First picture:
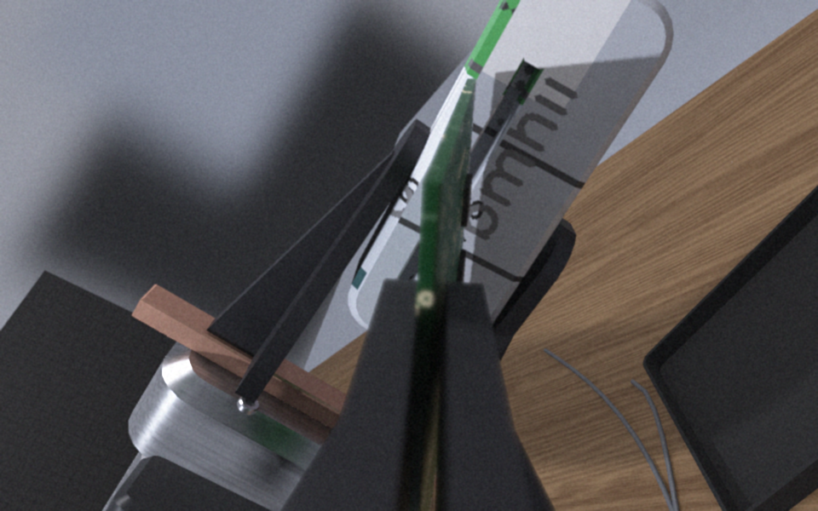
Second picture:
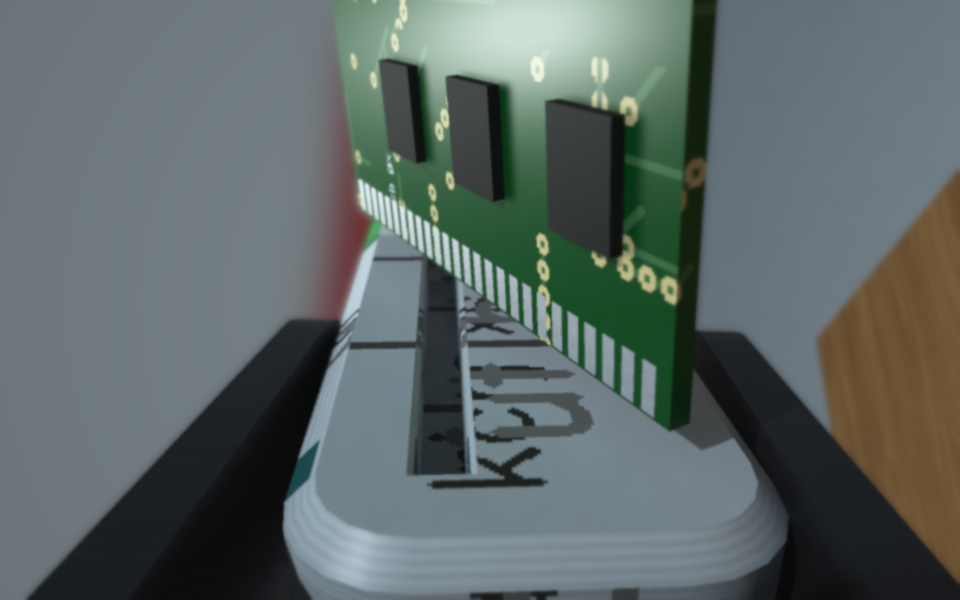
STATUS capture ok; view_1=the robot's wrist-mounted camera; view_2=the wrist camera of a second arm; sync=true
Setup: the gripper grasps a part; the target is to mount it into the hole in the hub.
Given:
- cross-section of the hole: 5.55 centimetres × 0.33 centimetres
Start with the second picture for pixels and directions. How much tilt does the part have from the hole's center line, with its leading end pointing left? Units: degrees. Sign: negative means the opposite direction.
-4
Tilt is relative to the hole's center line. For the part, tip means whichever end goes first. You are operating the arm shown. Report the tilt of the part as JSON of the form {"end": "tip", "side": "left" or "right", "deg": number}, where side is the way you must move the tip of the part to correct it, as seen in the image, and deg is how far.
{"end": "tip", "side": "left", "deg": 4}
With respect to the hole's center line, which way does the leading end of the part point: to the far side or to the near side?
Far side
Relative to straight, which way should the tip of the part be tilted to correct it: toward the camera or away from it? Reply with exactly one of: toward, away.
toward
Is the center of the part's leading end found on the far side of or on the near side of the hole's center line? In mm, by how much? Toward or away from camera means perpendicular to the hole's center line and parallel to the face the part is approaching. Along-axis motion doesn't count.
3.3 mm to the near side
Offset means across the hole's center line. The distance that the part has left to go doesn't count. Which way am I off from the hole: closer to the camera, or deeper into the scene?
Closer to the camera.
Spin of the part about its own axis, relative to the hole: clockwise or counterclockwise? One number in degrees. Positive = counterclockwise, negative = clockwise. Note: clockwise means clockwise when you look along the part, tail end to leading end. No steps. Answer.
25
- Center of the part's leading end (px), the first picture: (460, 221)
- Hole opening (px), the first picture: (456, 196)
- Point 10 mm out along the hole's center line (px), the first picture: (457, 211)
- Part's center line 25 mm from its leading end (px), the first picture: (450, 275)
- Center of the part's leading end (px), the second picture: (472, 283)
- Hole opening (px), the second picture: (441, 301)
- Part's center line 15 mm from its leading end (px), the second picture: (460, 113)
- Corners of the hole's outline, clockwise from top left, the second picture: (428, 222), (454, 222), (469, 469), (414, 470)
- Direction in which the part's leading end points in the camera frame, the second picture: [0.06, 0.90, 0.42]
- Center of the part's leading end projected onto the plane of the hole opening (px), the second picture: (472, 315)
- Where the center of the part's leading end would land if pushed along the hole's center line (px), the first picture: (460, 216)
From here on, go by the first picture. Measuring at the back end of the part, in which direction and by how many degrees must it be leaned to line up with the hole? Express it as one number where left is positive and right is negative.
-5°
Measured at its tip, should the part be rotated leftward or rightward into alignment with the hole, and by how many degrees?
Leftward, 5°
